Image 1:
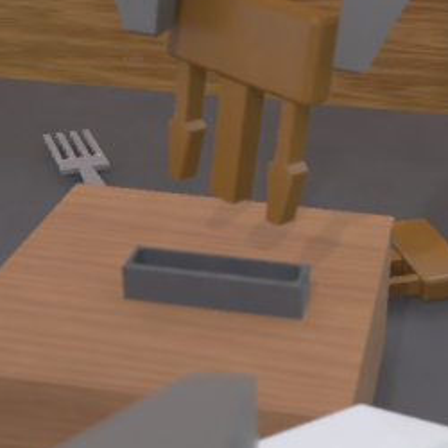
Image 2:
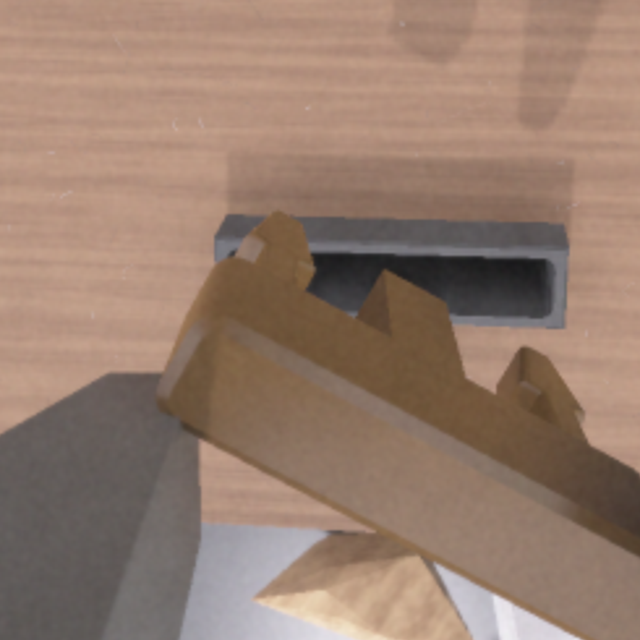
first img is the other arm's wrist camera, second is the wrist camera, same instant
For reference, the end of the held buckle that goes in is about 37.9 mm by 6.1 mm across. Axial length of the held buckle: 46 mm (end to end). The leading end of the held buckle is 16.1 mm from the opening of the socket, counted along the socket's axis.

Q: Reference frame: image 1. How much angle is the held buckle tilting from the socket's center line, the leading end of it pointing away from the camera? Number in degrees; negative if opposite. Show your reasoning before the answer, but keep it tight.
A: Leading end at [229, 197]
30 mm back along its center line: [244, 69]
If it were straight, that would be at [229, 70]
The difference has a component of 2.6 px away from the camera
At about 1.52 px/mm, that's 2.6 / 1.52 = 1.7 mm
Its tail end leans asin(1.7 / 30) = 3° that way, so its leading end points towards the camera
Answer: -3
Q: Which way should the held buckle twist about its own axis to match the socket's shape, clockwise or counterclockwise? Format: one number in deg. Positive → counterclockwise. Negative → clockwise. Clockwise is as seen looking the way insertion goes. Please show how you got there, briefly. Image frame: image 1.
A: Across its leading end, its midline runs from [176, 172] to [286, 223]
Matched to the socket, that would run from [157, 182] to [303, 211]
So it's rolled about 29° clockwise
Answer: +29
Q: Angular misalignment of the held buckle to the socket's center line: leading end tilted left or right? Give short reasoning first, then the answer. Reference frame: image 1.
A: Leading end at [229, 197]
30 mm back along its center line: [244, 69]
If it were straight, that would be at [229, 70]
The difference has a component of 15.8 px right
At about 4.68 px/mm, that's 15.8 / 4.68 = 3.4 mm
Its tail end leans asin(3.4 / 30) = 7° that way, so its leading end points left
Answer: Left
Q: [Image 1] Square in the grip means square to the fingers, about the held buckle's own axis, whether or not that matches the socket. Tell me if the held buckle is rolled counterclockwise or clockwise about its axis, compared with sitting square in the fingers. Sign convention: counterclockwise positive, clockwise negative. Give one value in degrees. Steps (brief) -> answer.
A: Across its leading end, its midline runs from [176, 172] to [286, 223]
Square in the fingers, that would run from [157, 183] to [303, 211]
So it's rolled about 29° clockwise
Answer: -29
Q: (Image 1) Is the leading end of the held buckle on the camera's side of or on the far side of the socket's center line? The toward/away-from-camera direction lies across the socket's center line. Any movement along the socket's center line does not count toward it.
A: Far side
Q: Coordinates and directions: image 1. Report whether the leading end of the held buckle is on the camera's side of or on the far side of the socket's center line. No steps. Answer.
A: Far side
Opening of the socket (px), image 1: [216, 264]
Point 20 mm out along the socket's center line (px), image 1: [215, 186]
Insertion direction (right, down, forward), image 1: [-0.04, 0.88, 0.47]
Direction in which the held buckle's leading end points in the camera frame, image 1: [-0.15, 0.90, 0.40]
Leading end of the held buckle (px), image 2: [400, 308]
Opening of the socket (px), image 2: [387, 283]
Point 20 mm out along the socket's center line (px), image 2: [376, 351]
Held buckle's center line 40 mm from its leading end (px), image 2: [423, 462]
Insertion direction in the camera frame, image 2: [0.13, -0.29, 0.95]
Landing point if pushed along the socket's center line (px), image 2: [407, 258]
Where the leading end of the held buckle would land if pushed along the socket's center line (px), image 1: [230, 258]
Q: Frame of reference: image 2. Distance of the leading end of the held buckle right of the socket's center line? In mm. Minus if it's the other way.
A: +1.8
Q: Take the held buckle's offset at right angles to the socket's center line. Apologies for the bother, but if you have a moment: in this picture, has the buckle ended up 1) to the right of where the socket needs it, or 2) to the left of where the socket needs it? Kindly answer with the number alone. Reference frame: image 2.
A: 1
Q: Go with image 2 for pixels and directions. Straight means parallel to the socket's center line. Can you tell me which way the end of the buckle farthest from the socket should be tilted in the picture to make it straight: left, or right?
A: Left
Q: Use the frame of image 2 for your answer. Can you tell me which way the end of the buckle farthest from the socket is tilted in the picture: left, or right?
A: Right
